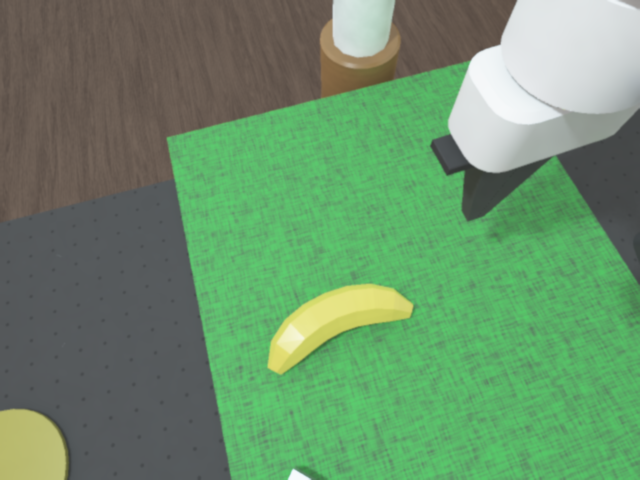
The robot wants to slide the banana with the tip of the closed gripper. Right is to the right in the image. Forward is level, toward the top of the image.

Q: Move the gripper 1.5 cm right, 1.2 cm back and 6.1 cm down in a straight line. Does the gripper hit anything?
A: No
